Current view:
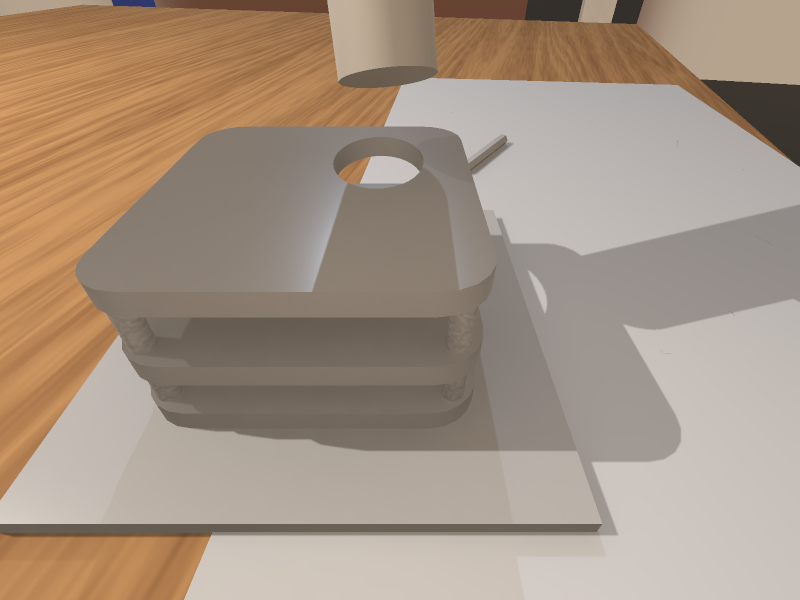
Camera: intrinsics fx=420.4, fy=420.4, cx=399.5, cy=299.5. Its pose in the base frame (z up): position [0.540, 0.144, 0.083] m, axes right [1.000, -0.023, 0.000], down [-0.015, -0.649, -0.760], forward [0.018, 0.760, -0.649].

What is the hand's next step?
Swing the held item's back end 5° right and 20° closer to the camera, pivoting on its tip. Shift the held item 2.8 mm left. Then push it straight in.
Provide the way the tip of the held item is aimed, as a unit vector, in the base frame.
[0.09, -0.33, -0.94]
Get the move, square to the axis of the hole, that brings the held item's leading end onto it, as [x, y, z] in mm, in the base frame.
[-2.7, -0.3, 0.0]
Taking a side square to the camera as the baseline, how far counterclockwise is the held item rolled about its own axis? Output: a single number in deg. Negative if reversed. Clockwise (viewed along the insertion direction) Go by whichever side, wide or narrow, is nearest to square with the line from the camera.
-2
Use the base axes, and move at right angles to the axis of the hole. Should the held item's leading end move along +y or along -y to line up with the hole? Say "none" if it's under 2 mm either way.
none
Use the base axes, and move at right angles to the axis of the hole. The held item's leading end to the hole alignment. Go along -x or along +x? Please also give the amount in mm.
-x, 2.7 mm
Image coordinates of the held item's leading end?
[388, 78]
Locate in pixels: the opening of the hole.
[378, 159]
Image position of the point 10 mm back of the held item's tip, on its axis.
[383, 26]
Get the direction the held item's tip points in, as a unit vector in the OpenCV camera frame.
[0.10, 0.93, 0.36]
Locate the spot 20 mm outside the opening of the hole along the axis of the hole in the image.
[375, 70]
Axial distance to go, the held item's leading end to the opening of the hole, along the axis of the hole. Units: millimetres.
18.3 mm
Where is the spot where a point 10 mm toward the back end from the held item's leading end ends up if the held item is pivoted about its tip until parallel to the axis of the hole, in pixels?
[387, 25]
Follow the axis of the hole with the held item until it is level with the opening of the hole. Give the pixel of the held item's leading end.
[389, 159]
